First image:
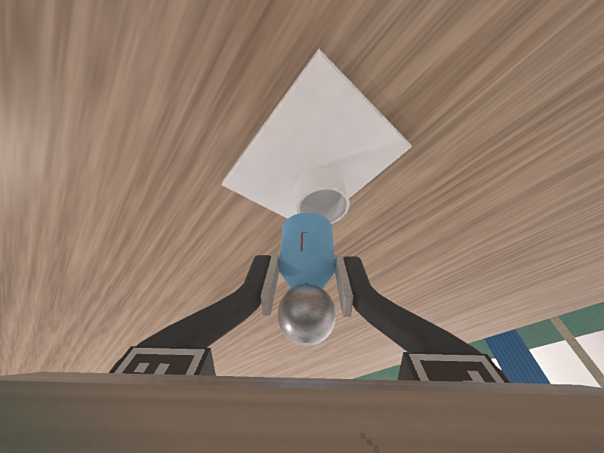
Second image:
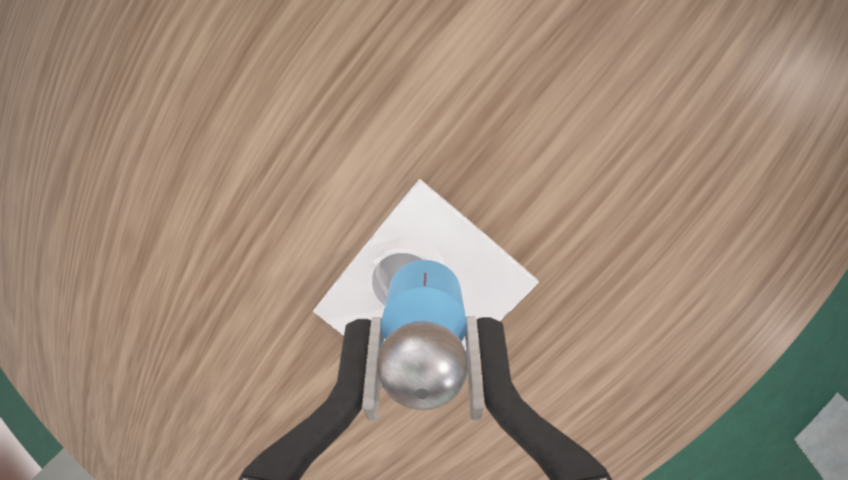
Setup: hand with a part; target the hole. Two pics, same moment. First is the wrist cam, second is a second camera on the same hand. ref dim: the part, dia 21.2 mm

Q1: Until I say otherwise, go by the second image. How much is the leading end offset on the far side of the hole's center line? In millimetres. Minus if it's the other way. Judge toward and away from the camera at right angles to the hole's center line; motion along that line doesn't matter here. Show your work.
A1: The second image: leading end at [424, 293], hole at [404, 284]
The first image: leading end at [307, 229], hole at [323, 208]
Let g be the gap along the axis, d the offset away from the second image's camera, and s the offset to the right in the second image
s ≈ 7.0 mm
In the second image it looks 0.0 mm out along the axis: 0.43 g + 0.9 d - 0.06 s = 0.0
In the first image it looks 7.5 mm out along the axis: 0.7 g - 0.61 d - 0.36 s = 7.5
Solving: g = 10.4 mm, d = -4.5 mm
Answer: -4.5
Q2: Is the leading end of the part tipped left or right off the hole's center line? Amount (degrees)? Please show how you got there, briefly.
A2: Leading end at [424, 293]
30 mm back along its center line: [423, 348]
If it were straight, that would be at [409, 348]
The difference has a component of 13.1 px right
At about 4.48 px/mm, that's 13.1 / 4.48 = 2.9 mm
Its tail end leans asin(2.9 / 30) = 6° that way, so its leading end points left
Answer: Left, 6°
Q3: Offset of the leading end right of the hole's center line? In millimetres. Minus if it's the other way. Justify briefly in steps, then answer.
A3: Leading end at [424, 293], hole at [404, 284]
Gap along the axis ≈ 10.4 mm
Pushed straight in, it lands at [428, 279]
Its miss has a component of 21.8 px right
Scale that way ≈ 3.13 px/mm
Offset = 21.8 / 3.13 = 7.0 mm
Answer: 7.0
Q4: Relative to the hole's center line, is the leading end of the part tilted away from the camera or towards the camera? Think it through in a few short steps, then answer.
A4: Leading end at [424, 293]
30 mm back along its center line: [423, 348]
If it were straight, that would be at [409, 348]
The difference has a component of 3.7 px towards the camera
At about 3.7 px/mm, that's 3.7 / 3.7 = 1.0 mm
Its tail end leans asin(1.0 / 30) = 2° that way, so its leading end points away from the camera
Answer: Away
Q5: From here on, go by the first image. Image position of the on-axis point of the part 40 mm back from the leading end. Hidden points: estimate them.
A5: [306, 323]
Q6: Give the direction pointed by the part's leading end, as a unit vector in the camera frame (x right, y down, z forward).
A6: [0.02, -0.74, 0.67]
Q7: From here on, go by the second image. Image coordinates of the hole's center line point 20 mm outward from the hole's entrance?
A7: [392, 312]
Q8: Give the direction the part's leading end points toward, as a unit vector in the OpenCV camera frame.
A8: [0.02, -0.29, 0.96]
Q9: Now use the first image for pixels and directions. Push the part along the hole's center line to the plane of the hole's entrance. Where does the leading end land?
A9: [305, 212]
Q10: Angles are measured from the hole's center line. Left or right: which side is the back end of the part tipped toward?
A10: Left
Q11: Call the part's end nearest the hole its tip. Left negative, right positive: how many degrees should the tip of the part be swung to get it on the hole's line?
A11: -6°
